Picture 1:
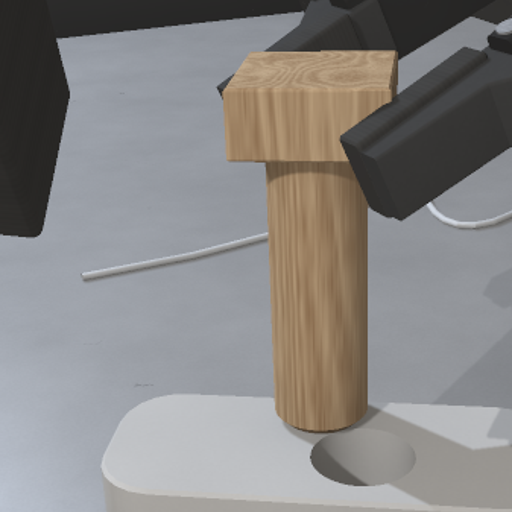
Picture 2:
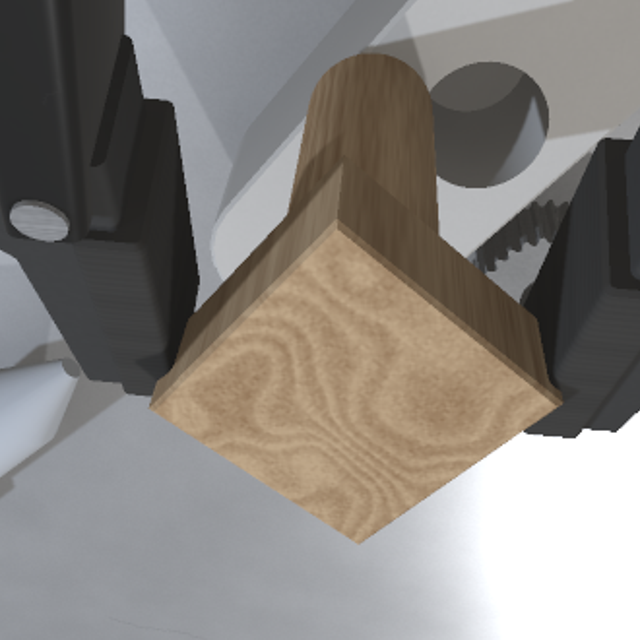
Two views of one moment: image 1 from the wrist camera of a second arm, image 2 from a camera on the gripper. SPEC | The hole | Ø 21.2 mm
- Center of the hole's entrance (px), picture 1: [362, 456]
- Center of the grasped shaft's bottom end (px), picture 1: [321, 414]
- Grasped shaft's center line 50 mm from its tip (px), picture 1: [317, 194]
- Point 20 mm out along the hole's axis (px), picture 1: [362, 368]
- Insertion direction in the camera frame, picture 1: [0.04, 0.91, 0.41]
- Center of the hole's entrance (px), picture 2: [481, 128]
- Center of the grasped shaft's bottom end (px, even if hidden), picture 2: [370, 111]
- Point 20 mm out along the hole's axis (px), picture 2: [490, 184]
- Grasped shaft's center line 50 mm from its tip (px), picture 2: [358, 276]
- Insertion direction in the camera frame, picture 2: [0.10, -0.66, 0.74]
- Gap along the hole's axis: 0.2 mm
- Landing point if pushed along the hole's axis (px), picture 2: [370, 111]
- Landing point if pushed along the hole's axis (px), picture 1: [321, 414]
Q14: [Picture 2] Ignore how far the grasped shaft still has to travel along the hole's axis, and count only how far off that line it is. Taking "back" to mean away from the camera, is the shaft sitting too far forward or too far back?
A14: too far forward
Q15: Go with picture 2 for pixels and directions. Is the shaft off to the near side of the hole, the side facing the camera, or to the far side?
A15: near
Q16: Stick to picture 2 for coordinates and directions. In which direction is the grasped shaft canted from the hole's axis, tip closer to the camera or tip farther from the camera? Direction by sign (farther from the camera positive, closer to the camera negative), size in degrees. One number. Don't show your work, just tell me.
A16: 0
